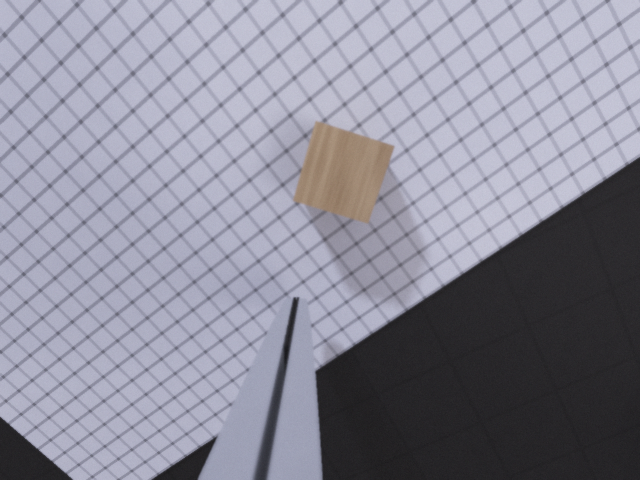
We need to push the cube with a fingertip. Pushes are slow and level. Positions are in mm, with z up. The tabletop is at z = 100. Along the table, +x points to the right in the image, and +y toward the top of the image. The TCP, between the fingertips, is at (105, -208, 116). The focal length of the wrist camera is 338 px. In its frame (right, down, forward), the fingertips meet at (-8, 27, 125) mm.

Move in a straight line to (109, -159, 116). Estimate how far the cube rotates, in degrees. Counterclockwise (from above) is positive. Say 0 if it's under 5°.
-34

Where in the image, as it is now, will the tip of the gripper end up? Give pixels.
(307, 181)

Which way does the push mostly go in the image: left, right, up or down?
up

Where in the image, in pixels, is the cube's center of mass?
(340, 172)
